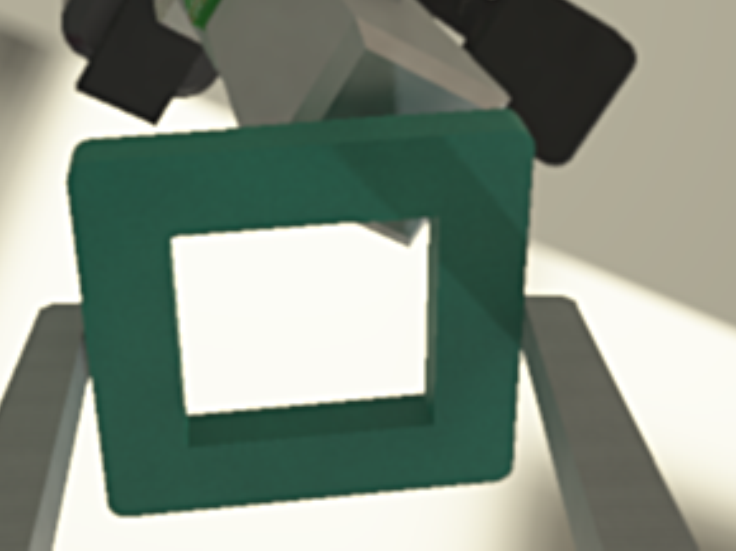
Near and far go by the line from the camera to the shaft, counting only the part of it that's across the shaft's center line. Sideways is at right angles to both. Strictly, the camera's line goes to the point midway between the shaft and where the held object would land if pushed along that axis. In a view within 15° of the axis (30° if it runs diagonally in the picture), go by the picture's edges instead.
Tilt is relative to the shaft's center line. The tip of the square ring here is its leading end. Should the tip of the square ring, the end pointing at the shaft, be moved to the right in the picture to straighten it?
No
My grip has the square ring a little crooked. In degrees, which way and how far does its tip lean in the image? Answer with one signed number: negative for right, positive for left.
-6°
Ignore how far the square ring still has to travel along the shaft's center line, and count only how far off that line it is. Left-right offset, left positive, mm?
15.6 mm
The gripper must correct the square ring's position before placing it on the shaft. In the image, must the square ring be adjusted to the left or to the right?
To the right
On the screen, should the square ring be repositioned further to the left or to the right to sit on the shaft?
It should be repositioned further to the right.
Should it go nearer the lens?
Yes
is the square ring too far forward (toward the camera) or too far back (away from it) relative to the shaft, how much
too far back, 11.3 mm
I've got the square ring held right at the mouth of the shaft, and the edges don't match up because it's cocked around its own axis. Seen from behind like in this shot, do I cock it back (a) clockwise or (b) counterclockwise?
a
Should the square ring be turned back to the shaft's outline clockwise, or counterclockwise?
clockwise
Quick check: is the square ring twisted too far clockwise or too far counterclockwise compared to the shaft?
counterclockwise
